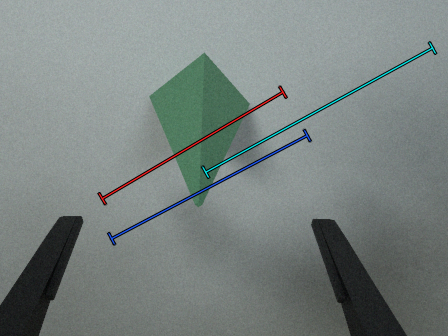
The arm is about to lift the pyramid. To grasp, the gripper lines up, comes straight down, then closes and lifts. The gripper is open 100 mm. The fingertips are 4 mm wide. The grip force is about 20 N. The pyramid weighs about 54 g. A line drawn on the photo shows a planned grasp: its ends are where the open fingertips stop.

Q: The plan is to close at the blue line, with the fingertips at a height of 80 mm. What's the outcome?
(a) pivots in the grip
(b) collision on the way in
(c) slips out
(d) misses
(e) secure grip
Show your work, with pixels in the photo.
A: Open fingertips: (111, 238) and (307, 135)
Way in: clear.
The fingers overlap it by 5 mm from their tips.
Width at the pads: 4 mm
Once gripped, the pads press on it about 15° from head-on.
Weight: about 54 g
Center of mass: (199, 119), 1 mm horizontally from the middle of where it's gripped
The pads can hold that.
Answer: e
